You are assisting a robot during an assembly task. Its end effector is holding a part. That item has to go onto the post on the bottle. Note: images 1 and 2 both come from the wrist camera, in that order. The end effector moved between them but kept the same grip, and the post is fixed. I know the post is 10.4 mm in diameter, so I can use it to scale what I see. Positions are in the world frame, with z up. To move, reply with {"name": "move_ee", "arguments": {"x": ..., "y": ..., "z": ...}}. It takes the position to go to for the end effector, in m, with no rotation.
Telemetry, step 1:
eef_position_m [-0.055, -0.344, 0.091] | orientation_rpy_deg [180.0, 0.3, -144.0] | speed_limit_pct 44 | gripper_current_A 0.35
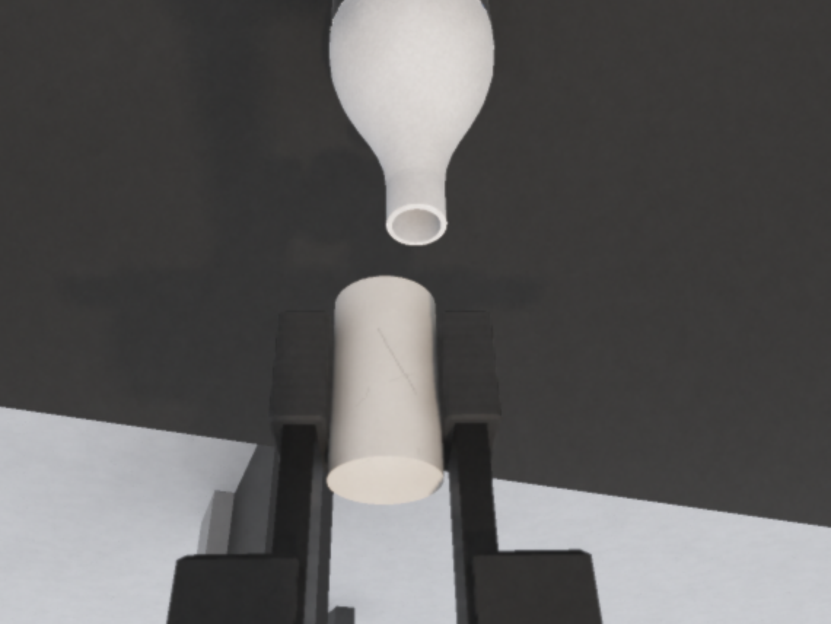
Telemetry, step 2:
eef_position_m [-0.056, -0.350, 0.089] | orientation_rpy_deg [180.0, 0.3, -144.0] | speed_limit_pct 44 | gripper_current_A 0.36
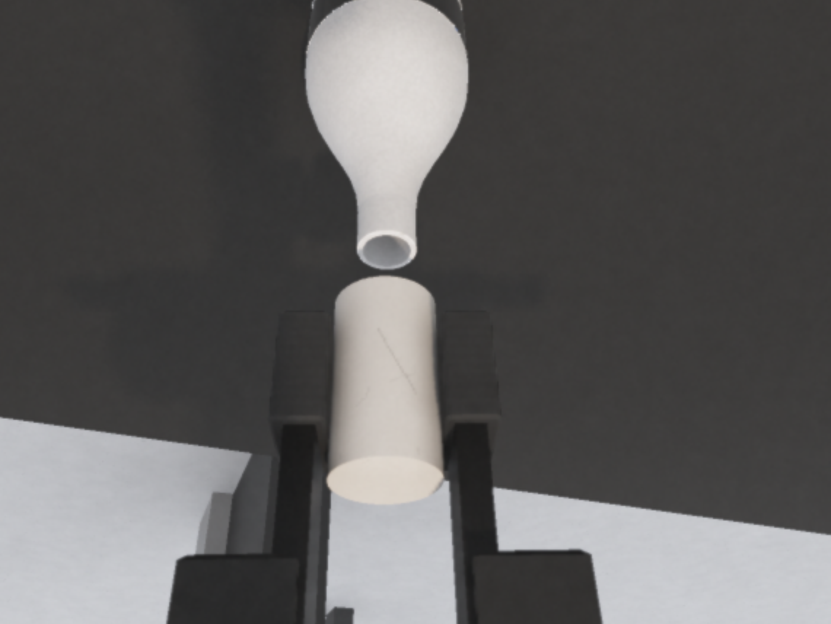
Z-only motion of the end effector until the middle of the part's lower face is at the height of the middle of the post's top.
{"name": "move_ee", "arguments": {"x": -0.056, "y": -0.350, "z": 0.077}}
